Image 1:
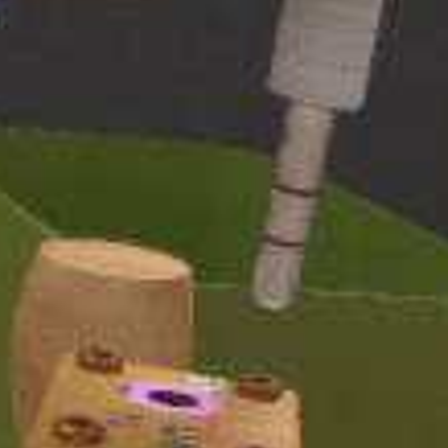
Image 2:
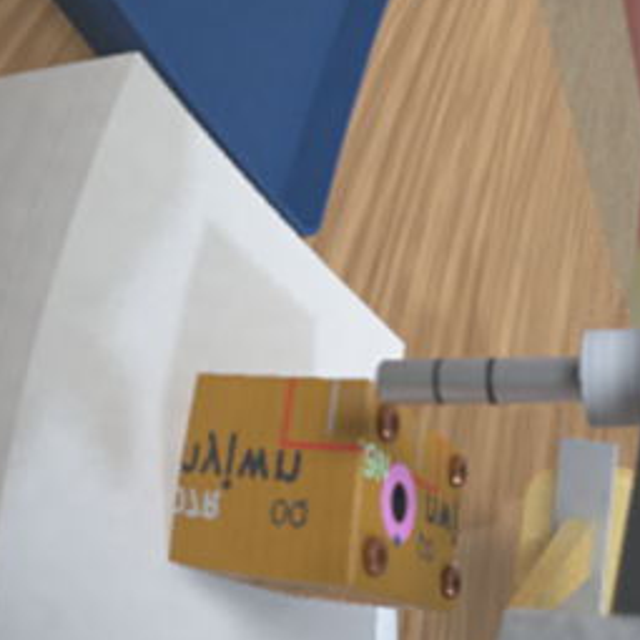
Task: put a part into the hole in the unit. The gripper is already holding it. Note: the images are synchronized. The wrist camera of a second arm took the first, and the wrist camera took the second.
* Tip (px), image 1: (270, 302)
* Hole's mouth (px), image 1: (172, 399)
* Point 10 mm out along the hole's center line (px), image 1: (185, 323)
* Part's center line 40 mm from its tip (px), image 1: (329, 23)
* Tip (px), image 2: (379, 381)
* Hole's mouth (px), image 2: (399, 502)
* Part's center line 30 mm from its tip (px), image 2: (589, 379)
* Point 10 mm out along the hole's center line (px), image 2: (454, 505)
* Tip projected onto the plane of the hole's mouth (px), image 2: (329, 380)
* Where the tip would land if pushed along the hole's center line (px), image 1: (260, 358)
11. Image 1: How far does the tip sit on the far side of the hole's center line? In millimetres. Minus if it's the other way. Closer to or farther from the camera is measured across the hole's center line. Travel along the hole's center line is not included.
27.8
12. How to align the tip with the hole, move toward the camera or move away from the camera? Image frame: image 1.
Toward
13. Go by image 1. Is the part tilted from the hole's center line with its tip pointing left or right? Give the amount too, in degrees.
Left, 2.4°
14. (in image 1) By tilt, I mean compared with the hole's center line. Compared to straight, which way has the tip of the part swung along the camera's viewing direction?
Away from the camera
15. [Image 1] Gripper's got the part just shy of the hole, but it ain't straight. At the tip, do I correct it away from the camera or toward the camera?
Toward
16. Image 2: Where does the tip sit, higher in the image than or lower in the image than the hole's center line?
Higher
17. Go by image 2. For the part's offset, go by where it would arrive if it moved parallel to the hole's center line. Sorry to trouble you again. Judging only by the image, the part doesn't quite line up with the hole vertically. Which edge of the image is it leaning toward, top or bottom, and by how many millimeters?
Top, 18.0 mm
